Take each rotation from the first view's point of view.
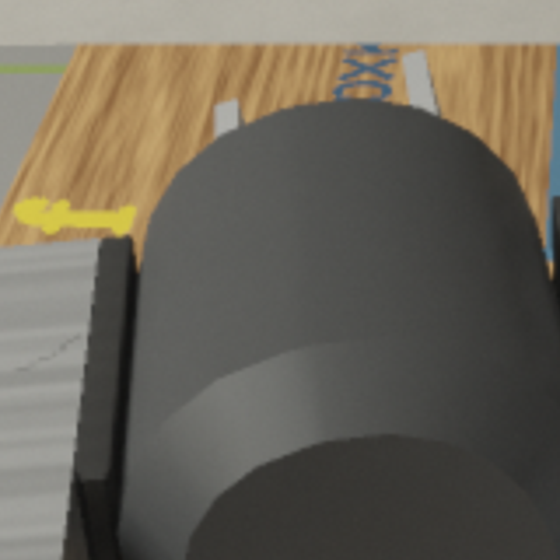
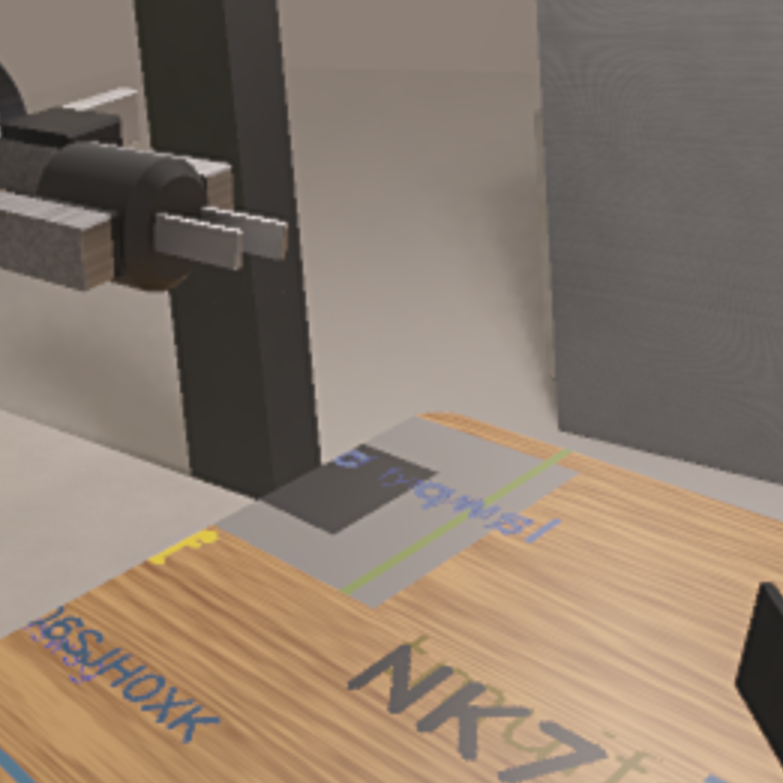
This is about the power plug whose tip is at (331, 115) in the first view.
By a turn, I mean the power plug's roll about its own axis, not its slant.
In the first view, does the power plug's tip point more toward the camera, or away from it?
away
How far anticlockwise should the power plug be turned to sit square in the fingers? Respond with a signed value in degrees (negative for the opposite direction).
-11
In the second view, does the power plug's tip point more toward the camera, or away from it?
toward
